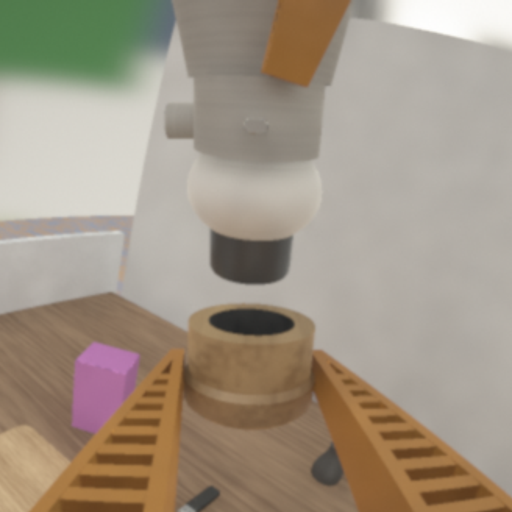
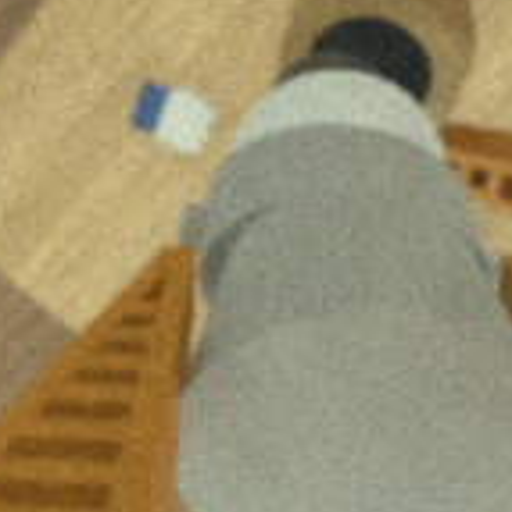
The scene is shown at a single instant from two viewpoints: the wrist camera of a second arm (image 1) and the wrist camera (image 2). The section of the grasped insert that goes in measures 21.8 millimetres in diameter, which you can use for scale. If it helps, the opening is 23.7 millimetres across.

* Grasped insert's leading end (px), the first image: (249,267)
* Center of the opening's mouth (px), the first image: (251,320)
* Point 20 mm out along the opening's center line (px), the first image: (254,247)
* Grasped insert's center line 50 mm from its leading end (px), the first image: (259,80)
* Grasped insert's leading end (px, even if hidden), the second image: (328,105)
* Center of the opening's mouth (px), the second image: (368,73)
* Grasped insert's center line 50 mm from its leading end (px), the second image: (348,287)
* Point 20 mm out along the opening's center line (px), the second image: (351,124)
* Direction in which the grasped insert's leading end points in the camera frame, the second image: [0.03, -0.66, 0.75]
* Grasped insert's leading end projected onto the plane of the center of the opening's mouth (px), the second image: (341,71)
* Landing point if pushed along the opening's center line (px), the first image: (247,315)
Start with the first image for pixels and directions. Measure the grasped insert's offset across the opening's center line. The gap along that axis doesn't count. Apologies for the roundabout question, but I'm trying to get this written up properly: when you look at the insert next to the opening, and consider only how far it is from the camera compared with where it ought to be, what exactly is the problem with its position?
It's too far from the camera
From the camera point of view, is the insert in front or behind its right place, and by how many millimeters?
Behind, 4.9 mm
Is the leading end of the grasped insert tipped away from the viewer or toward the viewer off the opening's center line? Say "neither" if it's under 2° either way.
Away
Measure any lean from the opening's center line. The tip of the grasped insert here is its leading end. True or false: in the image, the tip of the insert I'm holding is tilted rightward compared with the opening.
False
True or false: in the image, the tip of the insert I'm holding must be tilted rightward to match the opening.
True
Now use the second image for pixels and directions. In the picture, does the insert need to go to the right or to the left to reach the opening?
It needs to go to the right.
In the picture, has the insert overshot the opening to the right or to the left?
It has overshot to the left.
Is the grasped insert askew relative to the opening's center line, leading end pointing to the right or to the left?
Left
